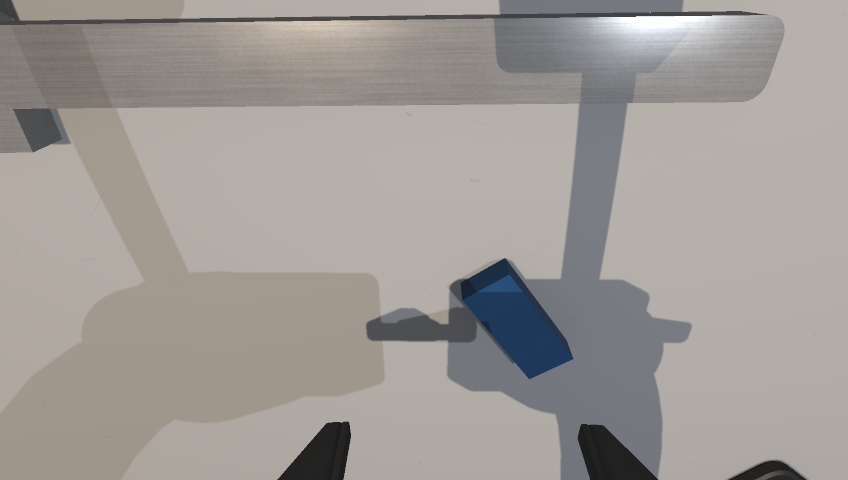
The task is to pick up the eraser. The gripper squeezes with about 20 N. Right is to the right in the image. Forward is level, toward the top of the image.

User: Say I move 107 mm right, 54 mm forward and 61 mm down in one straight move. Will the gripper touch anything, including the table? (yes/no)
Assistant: no

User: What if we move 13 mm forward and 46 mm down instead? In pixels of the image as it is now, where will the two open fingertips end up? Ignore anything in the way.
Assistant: (366, 300) and (550, 301)

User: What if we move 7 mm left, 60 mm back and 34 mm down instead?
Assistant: (358, 449) and (518, 451)

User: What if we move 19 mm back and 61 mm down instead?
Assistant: (375, 335) and (532, 336)
